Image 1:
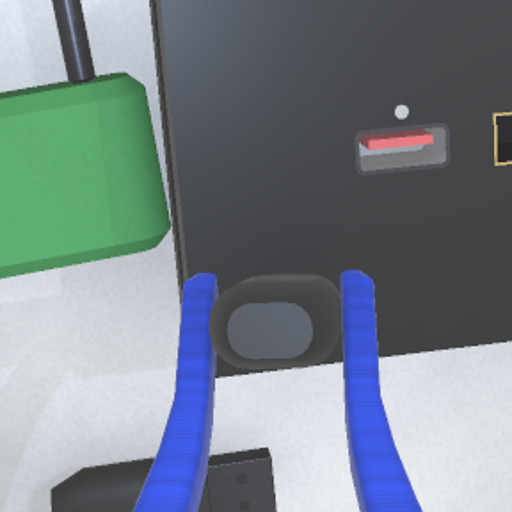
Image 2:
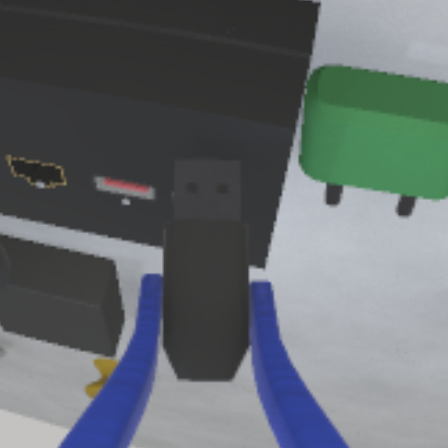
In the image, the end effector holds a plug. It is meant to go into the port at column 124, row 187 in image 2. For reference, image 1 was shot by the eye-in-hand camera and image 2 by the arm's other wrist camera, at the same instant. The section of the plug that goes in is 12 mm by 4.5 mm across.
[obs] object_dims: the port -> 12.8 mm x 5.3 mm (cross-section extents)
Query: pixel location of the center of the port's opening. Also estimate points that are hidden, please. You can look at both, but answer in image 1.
(402,149)
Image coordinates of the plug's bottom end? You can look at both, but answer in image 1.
(292,304)
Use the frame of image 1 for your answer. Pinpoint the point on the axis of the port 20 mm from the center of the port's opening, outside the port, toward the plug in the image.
(442,174)
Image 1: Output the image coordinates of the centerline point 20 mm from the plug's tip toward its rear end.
(282,315)
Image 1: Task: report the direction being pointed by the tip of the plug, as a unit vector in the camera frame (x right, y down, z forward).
[0.08, -0.03, 1.00]
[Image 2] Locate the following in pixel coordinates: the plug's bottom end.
(207,162)
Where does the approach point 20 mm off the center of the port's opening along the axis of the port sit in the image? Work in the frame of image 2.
(98,271)
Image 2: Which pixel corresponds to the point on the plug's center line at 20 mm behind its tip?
(206,270)
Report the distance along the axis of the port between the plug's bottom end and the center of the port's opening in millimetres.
2.9 mm
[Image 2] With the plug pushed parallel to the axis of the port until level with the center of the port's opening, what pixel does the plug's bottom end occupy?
(210,149)
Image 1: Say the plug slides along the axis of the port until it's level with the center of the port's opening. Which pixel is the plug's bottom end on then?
(289,298)
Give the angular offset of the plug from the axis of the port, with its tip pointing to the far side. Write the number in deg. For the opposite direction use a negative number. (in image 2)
-12
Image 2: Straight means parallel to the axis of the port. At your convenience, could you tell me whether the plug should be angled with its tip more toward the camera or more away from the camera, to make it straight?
Away
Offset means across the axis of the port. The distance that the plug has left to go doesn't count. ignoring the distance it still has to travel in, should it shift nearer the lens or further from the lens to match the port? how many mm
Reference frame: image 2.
further from the lens, 23.3 mm
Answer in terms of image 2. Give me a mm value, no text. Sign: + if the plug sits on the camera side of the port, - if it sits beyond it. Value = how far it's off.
23.3
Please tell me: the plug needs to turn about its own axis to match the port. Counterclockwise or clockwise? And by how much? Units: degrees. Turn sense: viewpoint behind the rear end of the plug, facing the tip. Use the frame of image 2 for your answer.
3 degrees counterclockwise
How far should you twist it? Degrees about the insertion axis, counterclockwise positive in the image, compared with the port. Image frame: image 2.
+3
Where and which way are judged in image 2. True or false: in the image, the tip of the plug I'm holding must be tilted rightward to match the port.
True
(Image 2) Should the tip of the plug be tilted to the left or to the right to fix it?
The tip should be tilted to the right.
